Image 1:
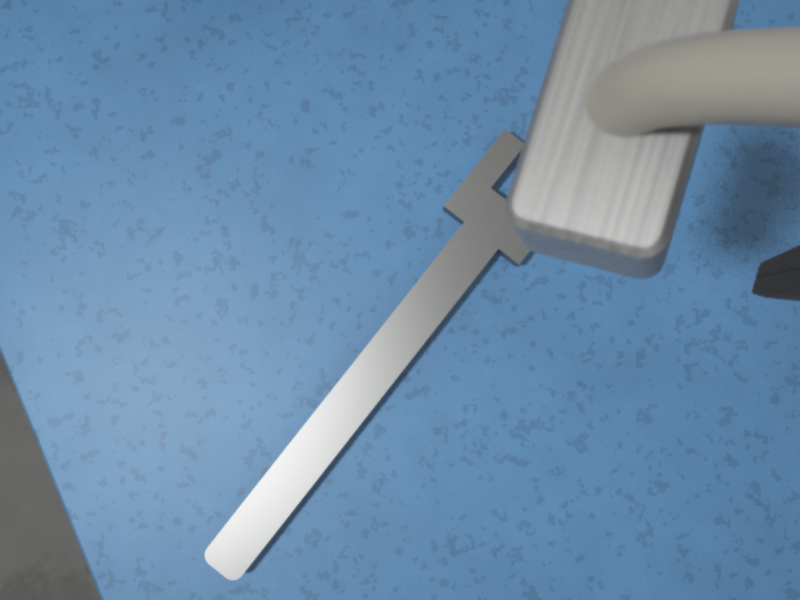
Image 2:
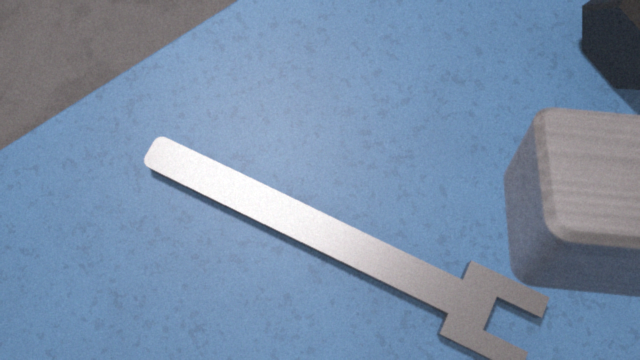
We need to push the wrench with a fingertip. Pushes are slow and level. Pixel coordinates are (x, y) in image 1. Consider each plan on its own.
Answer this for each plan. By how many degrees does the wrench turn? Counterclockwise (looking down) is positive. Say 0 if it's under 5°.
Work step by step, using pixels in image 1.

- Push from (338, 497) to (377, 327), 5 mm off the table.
Center of mass: (397, 342)
Looking along the push, its line passes 12 mm left of the center of mass.
Pushing on the left turns it clockwise.
Answer: -12

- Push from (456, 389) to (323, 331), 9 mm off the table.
Center of mass: (397, 342)
Looking along the push, its line passes 10 mm left of the center of mass.
Pushing on the left turns it clockwise.
Answer: -15

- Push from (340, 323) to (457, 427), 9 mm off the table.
Center of mass: (397, 342)
Looking along the push, its line passes 12 mm right of the center of mass.
Pushing on the right turns it counterclockwise.
Answer: 27

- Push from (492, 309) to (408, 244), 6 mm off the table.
Center of mass: (397, 342)
Looking along the push, its line passes 44 mm right of the center of mass.
Pushing on the right turns it counterclockwise.
Answer: 16

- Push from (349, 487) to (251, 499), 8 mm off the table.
Center of mass: (397, 342)
Looking along the push, its line passes 71 mm left of the center of mass.
Pushing on the left turns it clockwise.
Answer: -8
